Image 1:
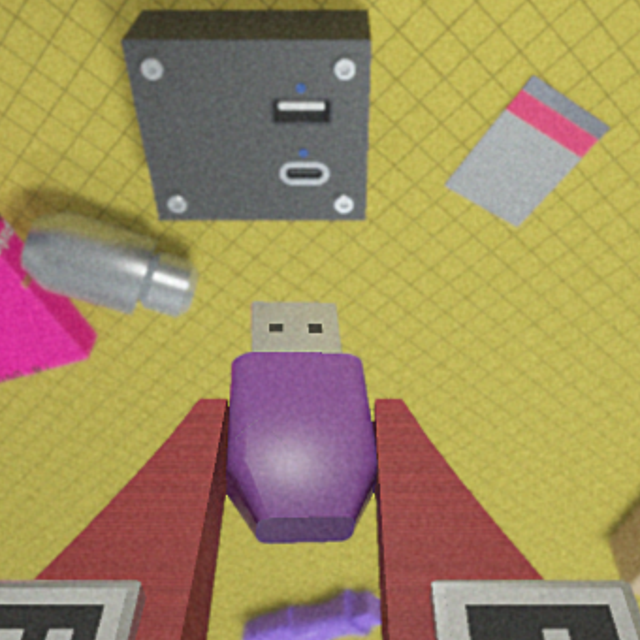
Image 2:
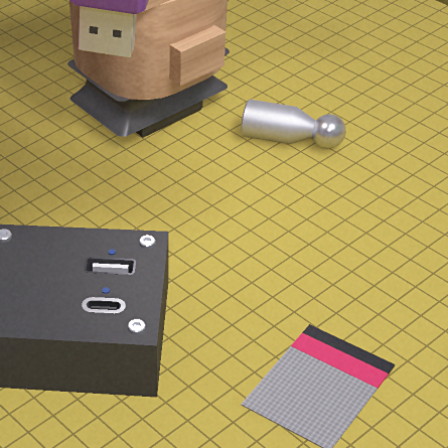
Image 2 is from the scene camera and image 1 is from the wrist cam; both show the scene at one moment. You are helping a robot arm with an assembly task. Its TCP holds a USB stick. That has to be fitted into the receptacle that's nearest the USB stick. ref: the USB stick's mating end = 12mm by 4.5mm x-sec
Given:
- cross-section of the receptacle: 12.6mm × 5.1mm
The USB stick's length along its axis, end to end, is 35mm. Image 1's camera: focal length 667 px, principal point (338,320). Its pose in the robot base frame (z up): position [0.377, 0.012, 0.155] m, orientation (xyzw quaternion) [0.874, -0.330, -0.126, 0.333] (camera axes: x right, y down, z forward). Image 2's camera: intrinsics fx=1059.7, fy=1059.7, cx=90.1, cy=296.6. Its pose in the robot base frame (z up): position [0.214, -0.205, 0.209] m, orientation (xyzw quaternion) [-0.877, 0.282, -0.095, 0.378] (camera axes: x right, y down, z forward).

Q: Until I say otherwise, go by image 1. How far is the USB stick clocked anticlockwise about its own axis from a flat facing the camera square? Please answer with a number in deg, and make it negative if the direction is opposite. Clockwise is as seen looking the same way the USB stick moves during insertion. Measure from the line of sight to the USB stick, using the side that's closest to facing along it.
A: -5

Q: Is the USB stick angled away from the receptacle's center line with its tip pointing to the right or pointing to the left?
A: left

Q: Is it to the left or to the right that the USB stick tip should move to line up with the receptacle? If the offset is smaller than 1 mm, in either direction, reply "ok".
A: left

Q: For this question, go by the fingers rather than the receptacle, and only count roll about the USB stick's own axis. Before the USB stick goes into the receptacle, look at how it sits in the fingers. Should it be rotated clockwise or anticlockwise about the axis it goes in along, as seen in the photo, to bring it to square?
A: It should be rotated anticlockwise.

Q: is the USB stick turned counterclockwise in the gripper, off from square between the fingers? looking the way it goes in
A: no
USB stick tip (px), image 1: (293,312)
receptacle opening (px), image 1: (301,111)
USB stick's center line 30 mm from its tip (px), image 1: (303,491)
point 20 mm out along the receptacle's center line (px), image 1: (297,156)
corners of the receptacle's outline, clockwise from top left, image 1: (272,100), (330,100), (330,122), (273,122)
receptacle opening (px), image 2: (109,265)
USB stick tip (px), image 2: (106,49)
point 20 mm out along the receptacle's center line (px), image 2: (107,208)
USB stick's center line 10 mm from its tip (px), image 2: (108,9)
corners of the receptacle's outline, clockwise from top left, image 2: (87,258), (134,260), (132,273), (85,271)
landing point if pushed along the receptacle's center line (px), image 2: (115,266)
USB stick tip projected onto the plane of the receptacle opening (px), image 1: (308,112)
